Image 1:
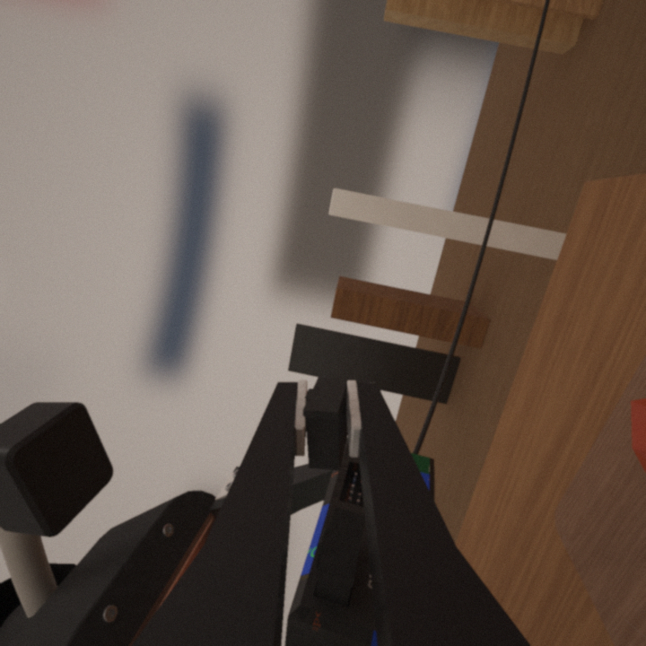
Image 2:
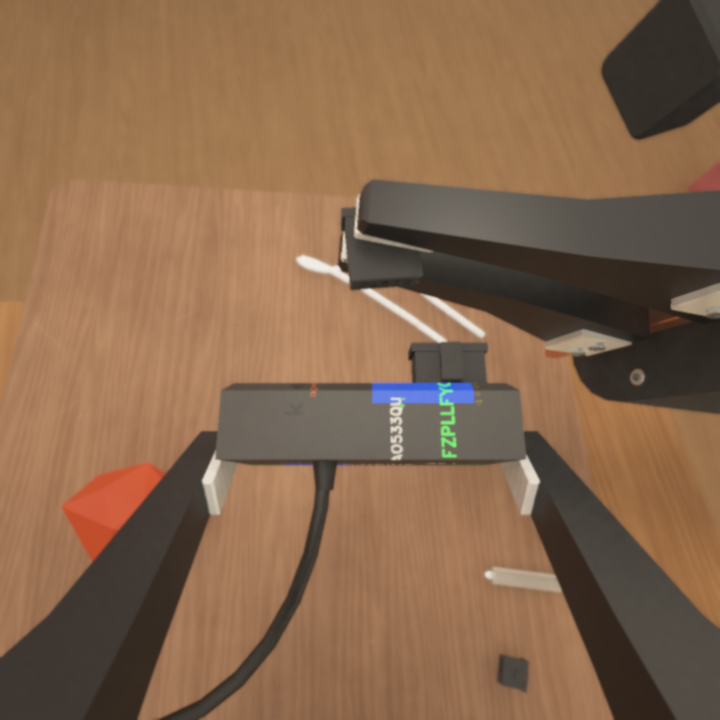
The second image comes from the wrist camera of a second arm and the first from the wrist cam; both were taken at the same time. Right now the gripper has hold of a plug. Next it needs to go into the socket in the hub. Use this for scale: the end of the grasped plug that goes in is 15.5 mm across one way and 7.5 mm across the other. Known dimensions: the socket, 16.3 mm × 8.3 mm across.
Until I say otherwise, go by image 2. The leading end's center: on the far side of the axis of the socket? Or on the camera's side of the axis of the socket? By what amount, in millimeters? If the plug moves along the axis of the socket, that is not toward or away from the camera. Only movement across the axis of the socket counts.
8 mm to the camera's side

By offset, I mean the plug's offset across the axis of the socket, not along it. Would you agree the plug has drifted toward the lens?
Yes

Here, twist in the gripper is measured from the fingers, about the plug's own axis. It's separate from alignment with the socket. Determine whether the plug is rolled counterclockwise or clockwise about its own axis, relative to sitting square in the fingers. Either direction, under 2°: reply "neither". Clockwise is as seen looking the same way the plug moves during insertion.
clockwise

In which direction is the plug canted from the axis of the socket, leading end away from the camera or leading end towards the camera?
away

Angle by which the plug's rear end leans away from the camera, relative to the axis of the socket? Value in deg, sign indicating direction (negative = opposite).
-10

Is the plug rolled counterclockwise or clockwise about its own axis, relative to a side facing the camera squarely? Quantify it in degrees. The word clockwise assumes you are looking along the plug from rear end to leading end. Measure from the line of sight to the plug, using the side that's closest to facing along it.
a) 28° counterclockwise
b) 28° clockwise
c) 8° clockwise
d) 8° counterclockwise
d

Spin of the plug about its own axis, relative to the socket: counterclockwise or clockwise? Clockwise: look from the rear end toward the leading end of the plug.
counterclockwise
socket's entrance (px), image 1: [357, 483]
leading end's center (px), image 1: [329, 450]
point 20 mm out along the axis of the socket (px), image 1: [367, 431]
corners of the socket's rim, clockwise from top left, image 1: [349, 460], [374, 467], [367, 508], [338, 500]
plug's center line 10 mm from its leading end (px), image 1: [328, 415]
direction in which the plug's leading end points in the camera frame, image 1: [0.05, 0.95, 0.31]
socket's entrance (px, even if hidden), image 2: [326, 389]
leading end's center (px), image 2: [385, 283]
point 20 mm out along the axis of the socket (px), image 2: [328, 307]
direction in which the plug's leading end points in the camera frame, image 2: [0.09, 0.99, -0.09]
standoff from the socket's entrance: 22 mm
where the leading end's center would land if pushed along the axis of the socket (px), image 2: [387, 381]
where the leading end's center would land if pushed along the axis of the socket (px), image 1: [321, 510]
